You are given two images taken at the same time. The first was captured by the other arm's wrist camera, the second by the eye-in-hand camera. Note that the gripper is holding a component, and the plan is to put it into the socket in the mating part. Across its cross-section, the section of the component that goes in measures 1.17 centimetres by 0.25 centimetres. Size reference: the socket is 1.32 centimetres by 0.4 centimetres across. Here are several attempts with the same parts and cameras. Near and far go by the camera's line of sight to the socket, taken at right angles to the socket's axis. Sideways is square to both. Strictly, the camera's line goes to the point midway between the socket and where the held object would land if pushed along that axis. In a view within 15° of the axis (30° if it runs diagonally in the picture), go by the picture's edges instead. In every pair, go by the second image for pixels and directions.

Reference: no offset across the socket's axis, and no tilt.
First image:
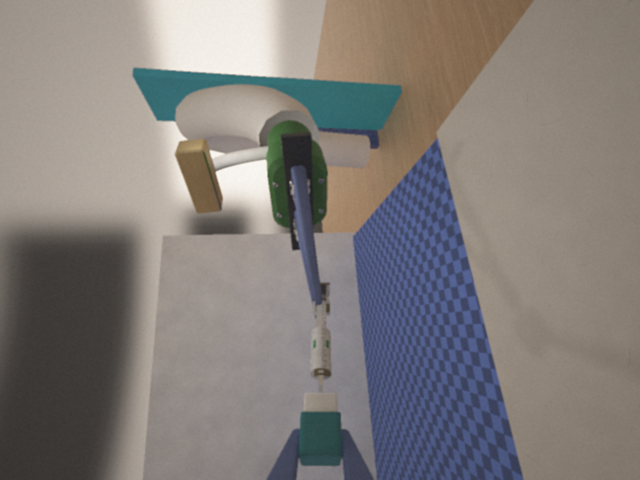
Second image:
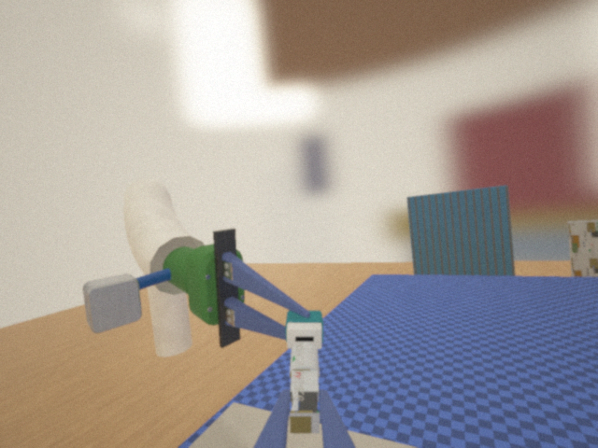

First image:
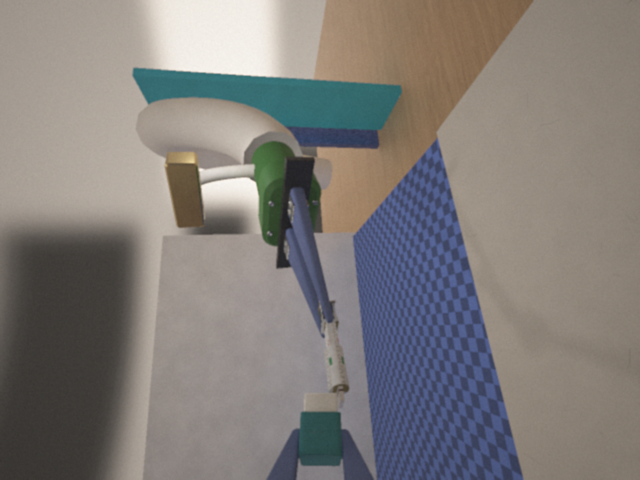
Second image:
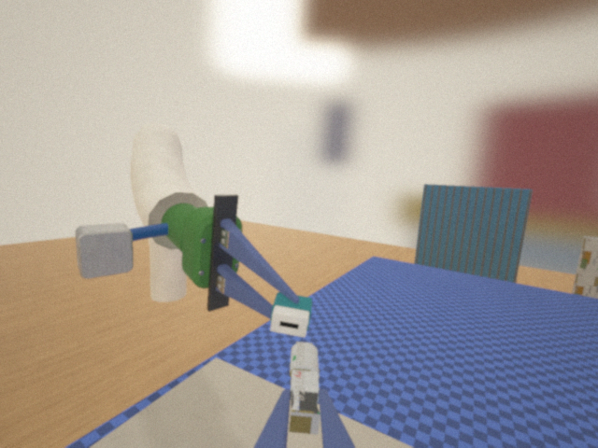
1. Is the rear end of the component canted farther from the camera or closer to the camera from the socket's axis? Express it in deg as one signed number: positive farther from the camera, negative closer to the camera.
-7
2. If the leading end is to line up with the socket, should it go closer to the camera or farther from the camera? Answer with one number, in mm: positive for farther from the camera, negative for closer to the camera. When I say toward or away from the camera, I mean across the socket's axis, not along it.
-11.6
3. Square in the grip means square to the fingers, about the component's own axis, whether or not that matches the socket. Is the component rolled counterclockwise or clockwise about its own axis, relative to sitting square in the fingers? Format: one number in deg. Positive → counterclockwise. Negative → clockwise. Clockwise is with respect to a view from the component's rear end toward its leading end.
-5

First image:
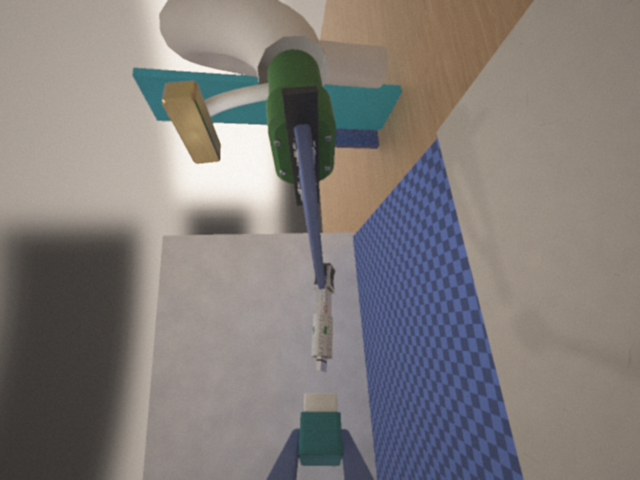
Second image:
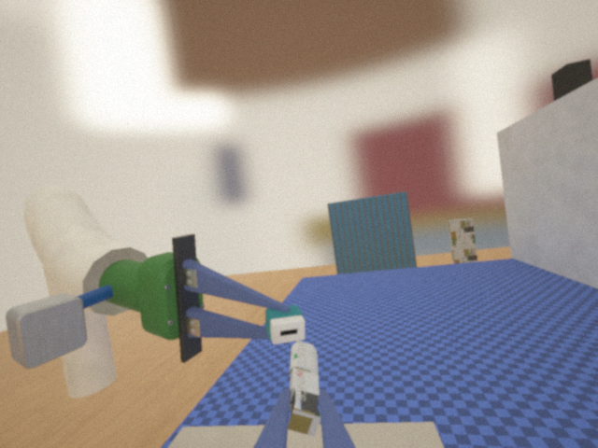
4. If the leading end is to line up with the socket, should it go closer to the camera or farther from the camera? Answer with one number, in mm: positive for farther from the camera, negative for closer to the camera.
-2.9
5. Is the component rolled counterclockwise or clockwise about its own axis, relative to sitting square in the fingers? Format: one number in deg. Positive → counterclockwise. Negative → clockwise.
-17

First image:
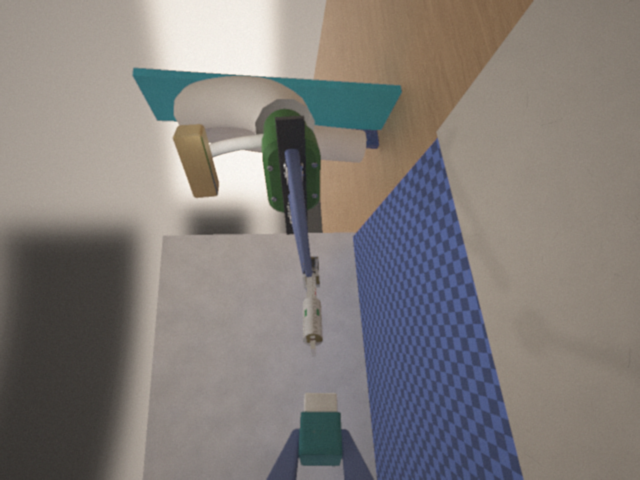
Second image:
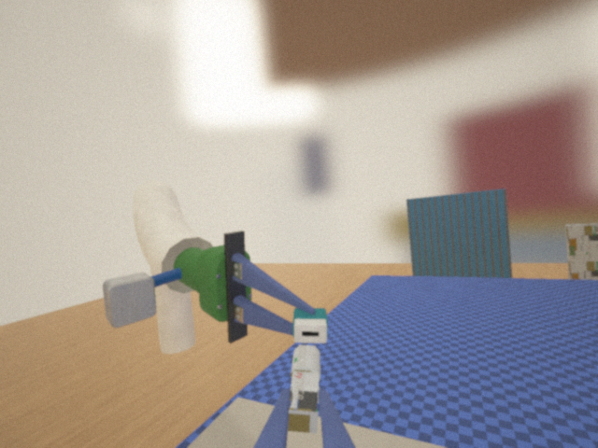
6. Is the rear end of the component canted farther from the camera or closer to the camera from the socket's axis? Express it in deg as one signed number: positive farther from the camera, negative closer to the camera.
-3
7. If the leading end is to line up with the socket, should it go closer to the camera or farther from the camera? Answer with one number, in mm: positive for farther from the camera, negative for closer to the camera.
+4.3
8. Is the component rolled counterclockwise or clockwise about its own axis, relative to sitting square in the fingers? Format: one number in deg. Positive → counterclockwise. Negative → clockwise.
-2

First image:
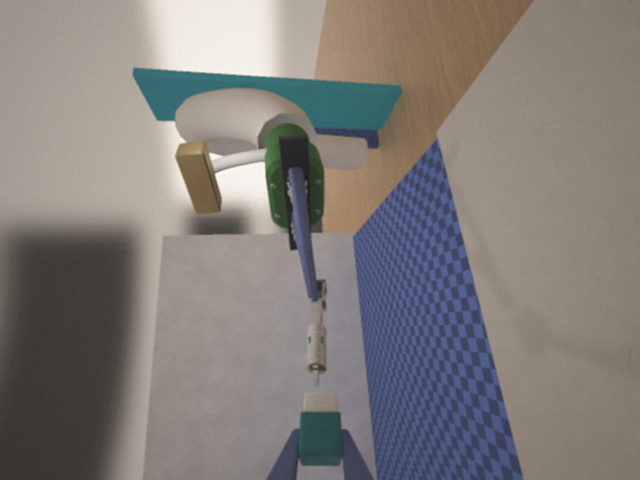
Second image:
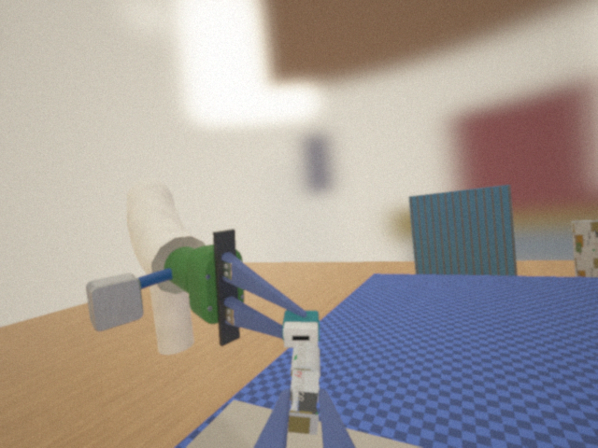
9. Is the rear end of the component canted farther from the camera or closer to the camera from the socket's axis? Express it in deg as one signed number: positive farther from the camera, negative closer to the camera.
+1
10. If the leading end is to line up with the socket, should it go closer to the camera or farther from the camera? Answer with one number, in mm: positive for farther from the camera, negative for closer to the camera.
+2.8
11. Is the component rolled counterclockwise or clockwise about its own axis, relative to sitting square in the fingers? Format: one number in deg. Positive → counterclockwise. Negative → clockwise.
-4

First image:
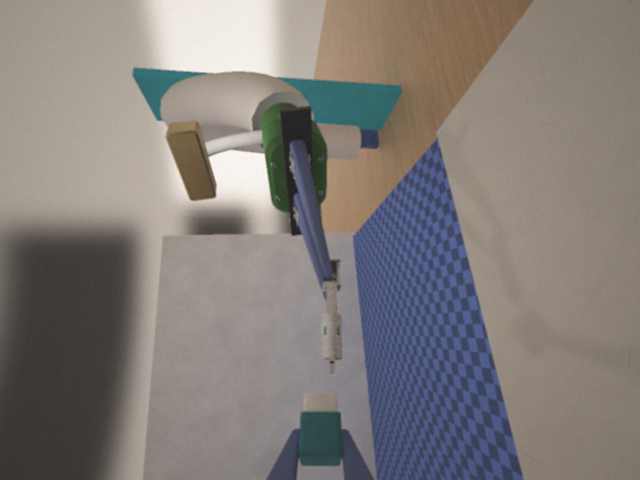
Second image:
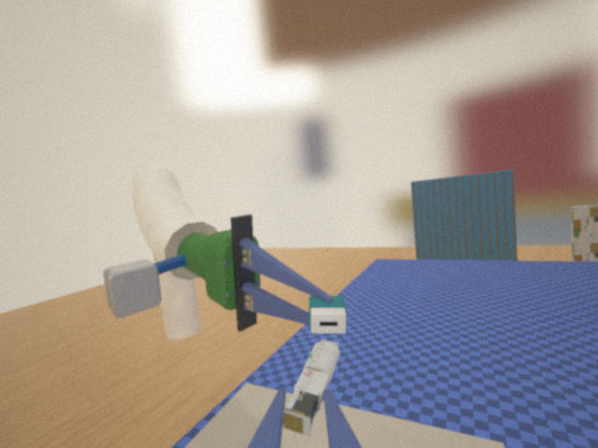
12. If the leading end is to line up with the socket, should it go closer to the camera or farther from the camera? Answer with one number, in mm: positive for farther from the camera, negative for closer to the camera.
-5.7
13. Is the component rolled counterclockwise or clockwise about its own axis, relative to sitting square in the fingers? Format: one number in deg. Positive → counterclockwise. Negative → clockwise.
0
